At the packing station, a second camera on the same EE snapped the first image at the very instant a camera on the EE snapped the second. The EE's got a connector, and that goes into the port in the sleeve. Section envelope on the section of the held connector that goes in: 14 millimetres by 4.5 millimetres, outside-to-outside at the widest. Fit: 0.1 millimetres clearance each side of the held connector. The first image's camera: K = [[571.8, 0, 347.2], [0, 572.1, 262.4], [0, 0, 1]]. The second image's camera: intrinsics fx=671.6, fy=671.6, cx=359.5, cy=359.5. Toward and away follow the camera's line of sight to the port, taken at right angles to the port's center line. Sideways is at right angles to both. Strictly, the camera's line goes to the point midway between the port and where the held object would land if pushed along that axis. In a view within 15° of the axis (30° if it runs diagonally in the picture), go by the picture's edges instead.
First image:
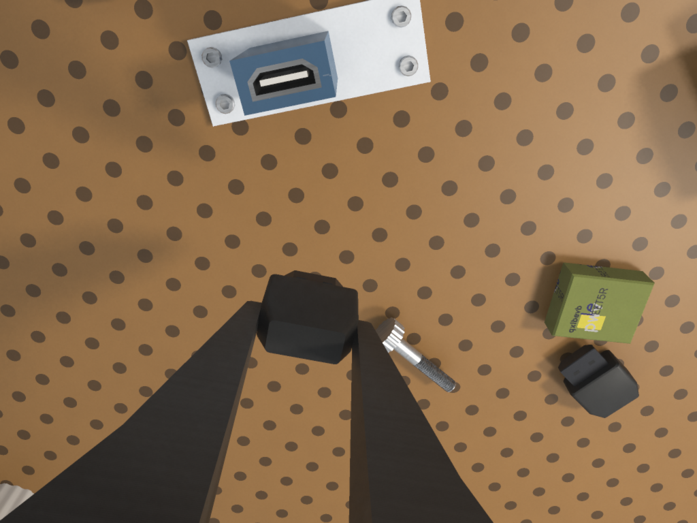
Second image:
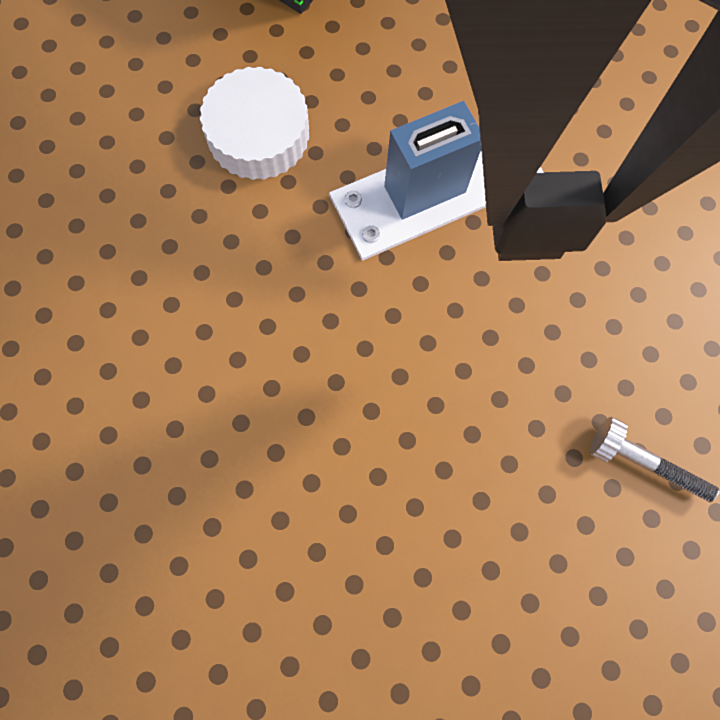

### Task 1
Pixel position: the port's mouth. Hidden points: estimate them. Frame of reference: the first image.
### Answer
(283, 79)

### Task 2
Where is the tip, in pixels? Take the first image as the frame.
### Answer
(313, 282)

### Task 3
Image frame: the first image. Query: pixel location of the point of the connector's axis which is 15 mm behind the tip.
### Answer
(309, 312)

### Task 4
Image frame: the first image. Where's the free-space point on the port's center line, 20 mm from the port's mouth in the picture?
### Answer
(273, 94)

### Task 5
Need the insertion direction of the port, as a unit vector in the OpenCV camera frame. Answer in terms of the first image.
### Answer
[0.00, -0.44, 0.90]

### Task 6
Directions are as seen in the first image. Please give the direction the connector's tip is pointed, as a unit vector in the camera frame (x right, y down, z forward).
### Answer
[0.01, -0.40, 0.92]

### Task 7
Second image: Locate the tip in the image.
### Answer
(528, 251)

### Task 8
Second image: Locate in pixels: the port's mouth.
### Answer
(437, 134)

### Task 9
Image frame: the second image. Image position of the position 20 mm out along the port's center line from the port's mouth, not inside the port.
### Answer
(448, 85)

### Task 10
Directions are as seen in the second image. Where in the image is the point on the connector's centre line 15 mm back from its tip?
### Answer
(546, 219)

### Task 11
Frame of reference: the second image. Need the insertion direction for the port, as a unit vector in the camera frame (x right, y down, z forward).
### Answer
[-0.02, 0.25, 0.97]

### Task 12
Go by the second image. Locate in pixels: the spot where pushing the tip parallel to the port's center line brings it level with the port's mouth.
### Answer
(510, 278)

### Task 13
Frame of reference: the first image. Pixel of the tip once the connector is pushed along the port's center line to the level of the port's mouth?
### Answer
(317, 251)

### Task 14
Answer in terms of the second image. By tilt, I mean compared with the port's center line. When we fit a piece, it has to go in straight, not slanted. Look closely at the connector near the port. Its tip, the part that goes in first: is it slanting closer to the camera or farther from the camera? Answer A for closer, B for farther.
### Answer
A

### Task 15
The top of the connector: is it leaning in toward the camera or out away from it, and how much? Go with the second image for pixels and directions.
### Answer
Out away from the camera, 2 degrees

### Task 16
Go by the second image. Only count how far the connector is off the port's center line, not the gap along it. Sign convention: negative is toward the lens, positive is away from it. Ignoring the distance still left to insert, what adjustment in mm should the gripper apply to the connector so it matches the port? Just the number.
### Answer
32

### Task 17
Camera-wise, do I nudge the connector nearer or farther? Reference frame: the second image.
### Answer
farther

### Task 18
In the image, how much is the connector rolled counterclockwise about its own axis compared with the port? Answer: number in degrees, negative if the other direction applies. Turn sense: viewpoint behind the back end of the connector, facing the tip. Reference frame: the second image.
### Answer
-23

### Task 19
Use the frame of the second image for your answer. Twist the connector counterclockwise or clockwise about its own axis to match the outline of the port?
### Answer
counterclockwise
